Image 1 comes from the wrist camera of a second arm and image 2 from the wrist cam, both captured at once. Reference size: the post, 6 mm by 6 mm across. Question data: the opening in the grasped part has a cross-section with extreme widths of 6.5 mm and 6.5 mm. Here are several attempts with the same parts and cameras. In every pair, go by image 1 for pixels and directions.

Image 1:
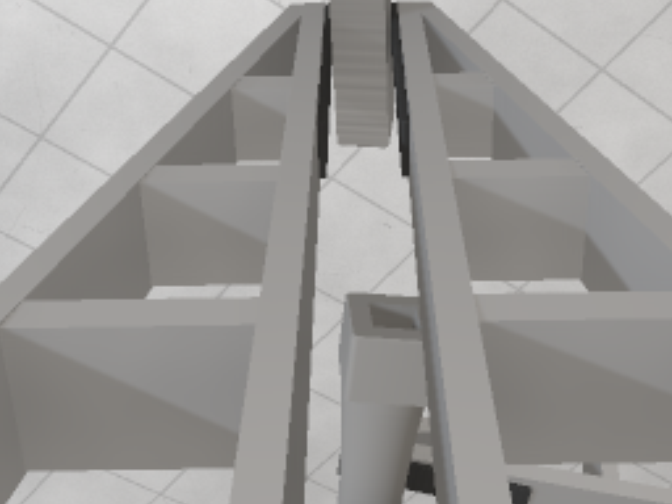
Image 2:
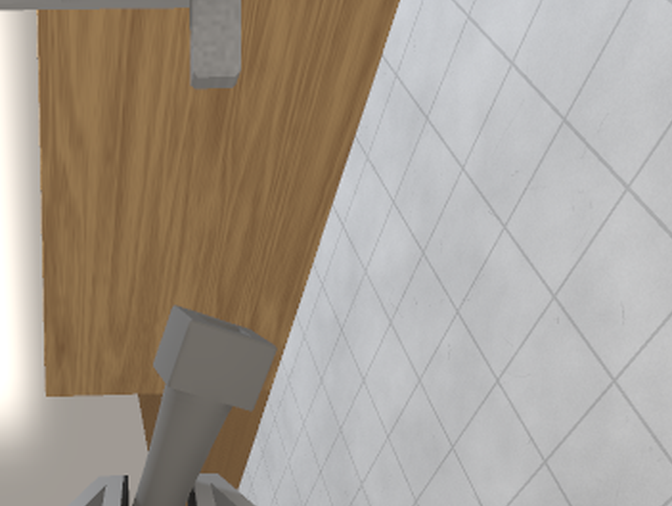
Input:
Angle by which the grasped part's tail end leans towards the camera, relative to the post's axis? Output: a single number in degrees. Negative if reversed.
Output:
19
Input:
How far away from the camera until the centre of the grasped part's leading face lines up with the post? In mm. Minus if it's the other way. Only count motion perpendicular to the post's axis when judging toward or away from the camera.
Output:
-0.3
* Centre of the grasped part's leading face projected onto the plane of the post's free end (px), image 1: (390, 131)

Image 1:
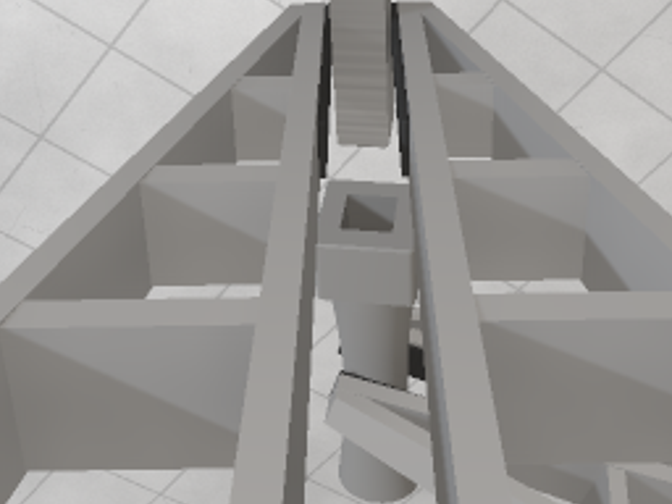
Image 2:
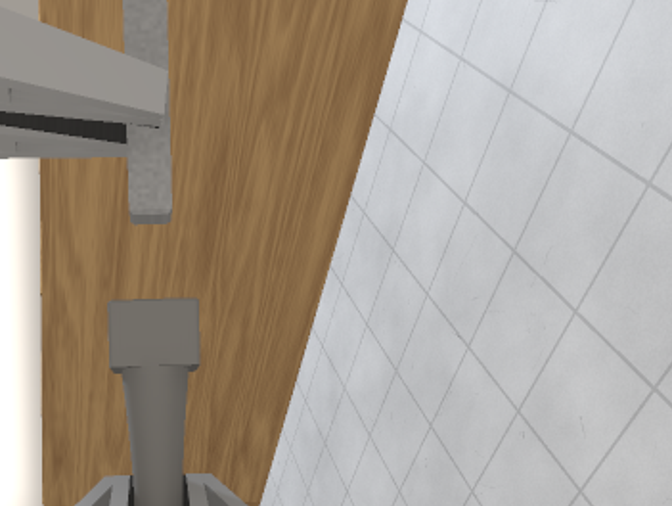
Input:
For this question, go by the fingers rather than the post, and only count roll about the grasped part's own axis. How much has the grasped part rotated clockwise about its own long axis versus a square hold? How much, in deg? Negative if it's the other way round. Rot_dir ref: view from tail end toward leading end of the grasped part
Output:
0
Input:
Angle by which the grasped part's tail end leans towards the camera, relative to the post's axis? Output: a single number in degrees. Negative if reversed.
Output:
0
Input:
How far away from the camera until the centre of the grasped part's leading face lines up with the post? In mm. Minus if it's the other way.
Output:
0.0
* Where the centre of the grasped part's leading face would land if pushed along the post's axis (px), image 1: (366, 134)
